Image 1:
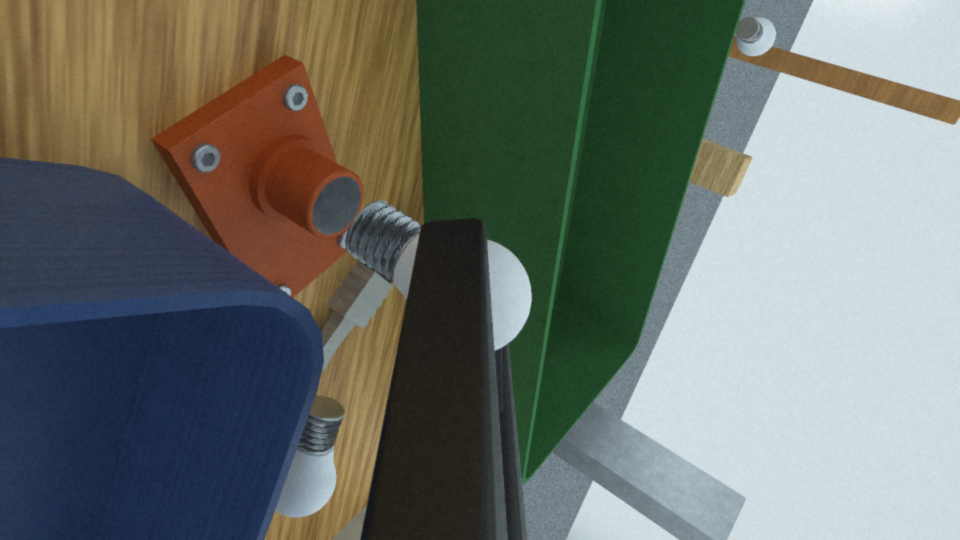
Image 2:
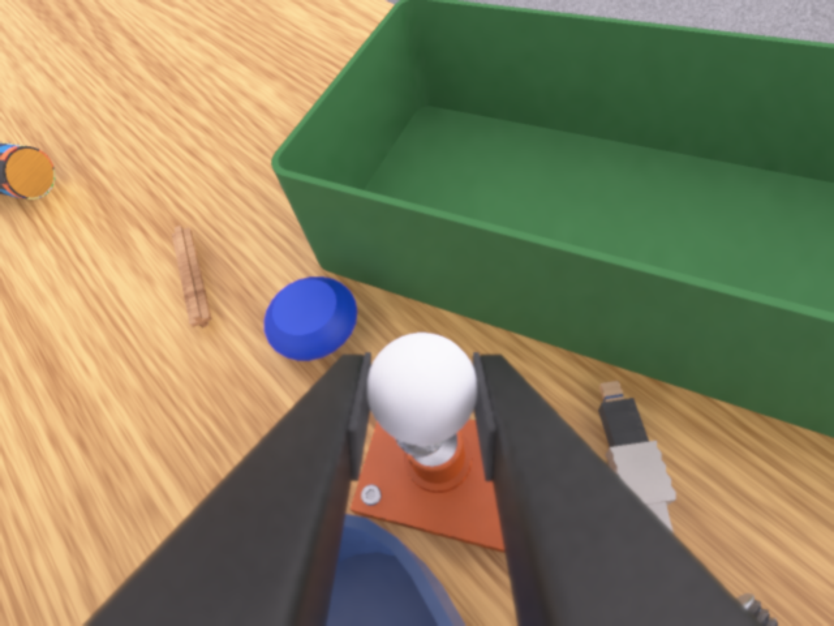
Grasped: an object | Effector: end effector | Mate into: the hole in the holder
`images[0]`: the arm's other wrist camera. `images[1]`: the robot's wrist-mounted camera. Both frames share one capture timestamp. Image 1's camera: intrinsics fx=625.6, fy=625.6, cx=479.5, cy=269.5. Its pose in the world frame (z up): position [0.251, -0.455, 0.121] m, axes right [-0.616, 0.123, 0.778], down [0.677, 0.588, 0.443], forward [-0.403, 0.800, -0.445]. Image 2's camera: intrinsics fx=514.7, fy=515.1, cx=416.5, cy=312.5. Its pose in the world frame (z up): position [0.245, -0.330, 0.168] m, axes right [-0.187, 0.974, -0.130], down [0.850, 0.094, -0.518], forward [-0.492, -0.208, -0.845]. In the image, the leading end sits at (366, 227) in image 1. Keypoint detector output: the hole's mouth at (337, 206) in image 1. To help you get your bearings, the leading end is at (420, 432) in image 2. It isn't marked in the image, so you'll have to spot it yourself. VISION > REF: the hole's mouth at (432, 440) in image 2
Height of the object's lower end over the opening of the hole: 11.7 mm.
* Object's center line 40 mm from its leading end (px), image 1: (517, 324)
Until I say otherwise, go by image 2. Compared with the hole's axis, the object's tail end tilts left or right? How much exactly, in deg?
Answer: Right, 7°
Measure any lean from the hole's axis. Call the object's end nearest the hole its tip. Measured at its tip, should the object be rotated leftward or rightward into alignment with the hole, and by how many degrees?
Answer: Rightward, 7°
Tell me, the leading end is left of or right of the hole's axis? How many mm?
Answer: Left, 2 mm
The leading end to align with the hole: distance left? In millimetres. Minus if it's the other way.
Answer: -2
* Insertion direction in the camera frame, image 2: [0.13, 0.52, 0.85]
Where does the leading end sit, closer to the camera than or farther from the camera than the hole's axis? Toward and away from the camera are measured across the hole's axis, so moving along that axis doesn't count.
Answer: Closer
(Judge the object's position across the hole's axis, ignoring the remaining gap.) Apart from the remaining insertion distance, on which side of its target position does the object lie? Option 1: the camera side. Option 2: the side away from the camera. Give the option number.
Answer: 1
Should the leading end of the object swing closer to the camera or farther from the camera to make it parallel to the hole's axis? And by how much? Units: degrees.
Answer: Closer, 3°
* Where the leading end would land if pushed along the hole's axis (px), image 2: (425, 445)
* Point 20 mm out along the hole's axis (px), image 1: (400, 242)
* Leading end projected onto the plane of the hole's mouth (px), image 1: (329, 205)
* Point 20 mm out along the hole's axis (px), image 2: (423, 415)
